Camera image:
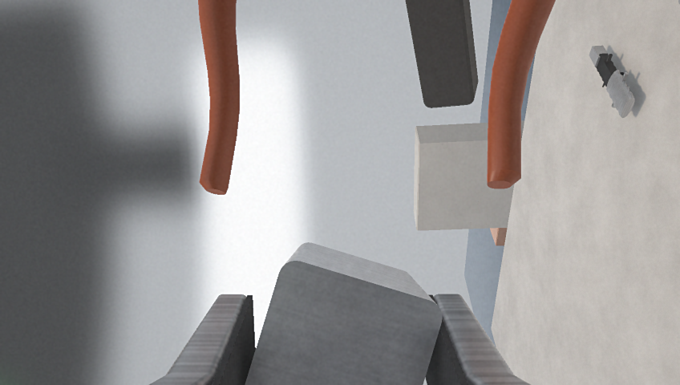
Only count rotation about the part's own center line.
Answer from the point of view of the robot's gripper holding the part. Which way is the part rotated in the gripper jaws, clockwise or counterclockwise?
Clockwise
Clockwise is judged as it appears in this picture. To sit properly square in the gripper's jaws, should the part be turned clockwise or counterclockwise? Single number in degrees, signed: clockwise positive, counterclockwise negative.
-17
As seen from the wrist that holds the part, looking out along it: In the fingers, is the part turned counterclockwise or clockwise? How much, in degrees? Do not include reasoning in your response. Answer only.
Clockwise, 17°
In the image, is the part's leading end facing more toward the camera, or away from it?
Away
